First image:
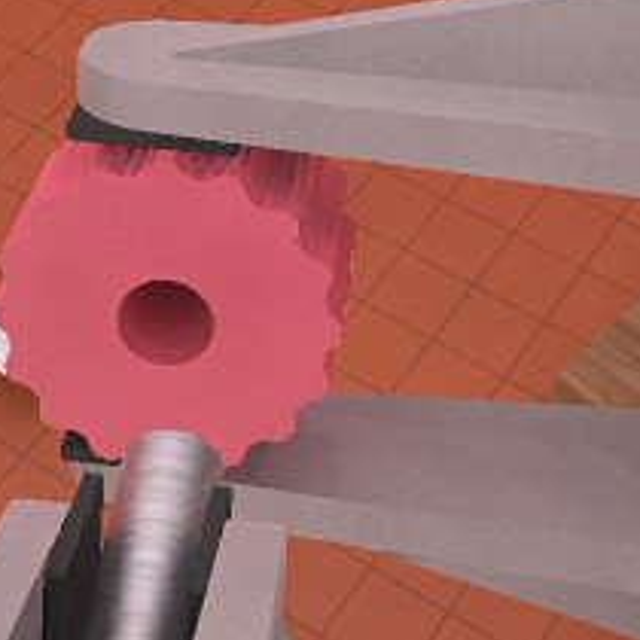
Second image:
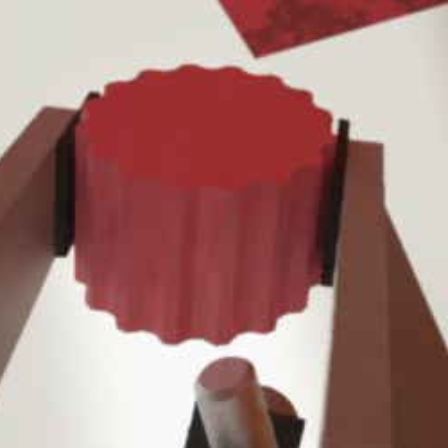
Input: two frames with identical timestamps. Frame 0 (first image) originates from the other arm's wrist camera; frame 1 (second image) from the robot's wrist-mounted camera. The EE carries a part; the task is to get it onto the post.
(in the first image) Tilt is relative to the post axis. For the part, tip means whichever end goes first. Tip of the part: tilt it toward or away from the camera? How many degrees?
Away, 17°
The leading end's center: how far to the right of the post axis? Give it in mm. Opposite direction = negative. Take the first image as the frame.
-3
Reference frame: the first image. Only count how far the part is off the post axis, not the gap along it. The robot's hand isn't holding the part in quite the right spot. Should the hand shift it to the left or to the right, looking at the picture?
It should shift it to the right.
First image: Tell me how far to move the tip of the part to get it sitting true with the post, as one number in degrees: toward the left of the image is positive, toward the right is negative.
-2°
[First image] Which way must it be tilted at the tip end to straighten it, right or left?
right
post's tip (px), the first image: [175, 454]
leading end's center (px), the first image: [165, 323]
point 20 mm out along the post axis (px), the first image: [210, 278]
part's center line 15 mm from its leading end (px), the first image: [190, 245]
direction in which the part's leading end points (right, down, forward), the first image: [-0.05, 0.41, -0.91]
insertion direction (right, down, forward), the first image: [-0.07, 0.67, -0.74]
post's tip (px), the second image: [222, 372]
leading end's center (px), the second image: [199, 264]
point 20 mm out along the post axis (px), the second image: [182, 238]
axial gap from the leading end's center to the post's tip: 14 mm
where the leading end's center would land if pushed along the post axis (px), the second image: [226, 356]
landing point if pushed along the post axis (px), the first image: [137, 451]
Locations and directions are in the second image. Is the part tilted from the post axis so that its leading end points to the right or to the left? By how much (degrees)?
left, 16 deg
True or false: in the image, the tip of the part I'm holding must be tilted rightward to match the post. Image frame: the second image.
True
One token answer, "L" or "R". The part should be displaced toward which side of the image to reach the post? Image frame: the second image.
L
